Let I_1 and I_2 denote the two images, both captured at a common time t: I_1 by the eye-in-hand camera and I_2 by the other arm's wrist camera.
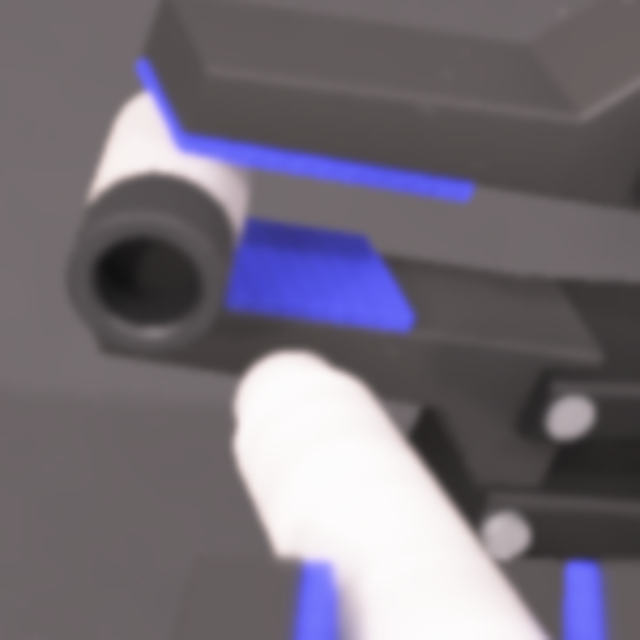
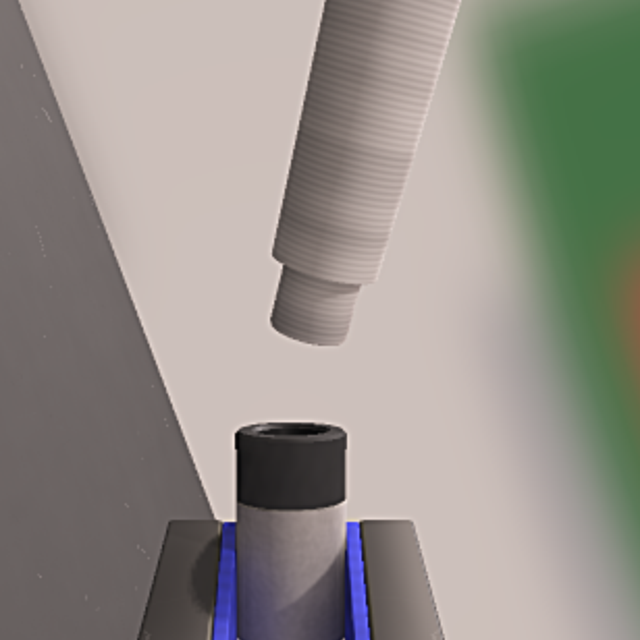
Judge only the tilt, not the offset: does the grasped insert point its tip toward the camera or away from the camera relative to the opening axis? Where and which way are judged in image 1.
Away

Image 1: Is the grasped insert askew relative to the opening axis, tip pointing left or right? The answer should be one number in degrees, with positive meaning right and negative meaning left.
-15

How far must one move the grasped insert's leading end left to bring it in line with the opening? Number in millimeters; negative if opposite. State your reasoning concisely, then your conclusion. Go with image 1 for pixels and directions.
Tip at (288, 400), opening at (146, 287)
Gap along the axis ≈ 11.5 mm
Pushed straight in, it lands at (299, 321)
Its miss has a component of 156.9 px right
Scale that way ≈ 13.19 px/mm
Offset = 156.9 / 13.19 = 11.9 mm
So: 11.9
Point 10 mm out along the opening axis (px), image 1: (127, 354)
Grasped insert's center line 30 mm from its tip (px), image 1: (402, 601)
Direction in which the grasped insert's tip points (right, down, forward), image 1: [-0.28, -0.39, 0.88]
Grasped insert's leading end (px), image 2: (307, 332)
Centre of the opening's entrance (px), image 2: (290, 429)
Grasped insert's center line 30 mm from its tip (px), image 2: (390, 6)
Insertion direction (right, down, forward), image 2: [0.00, 0.99, 0.17]
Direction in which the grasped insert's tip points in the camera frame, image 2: [-0.23, 0.89, 0.39]
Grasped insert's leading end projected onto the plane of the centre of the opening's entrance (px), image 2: (307, 447)
